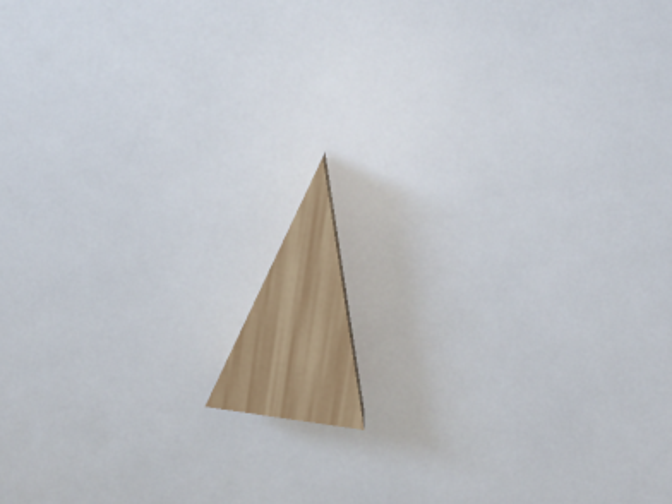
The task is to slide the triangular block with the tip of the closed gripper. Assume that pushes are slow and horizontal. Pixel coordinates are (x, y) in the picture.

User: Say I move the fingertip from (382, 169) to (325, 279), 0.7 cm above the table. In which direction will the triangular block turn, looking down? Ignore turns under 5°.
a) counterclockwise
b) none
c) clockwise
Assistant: a
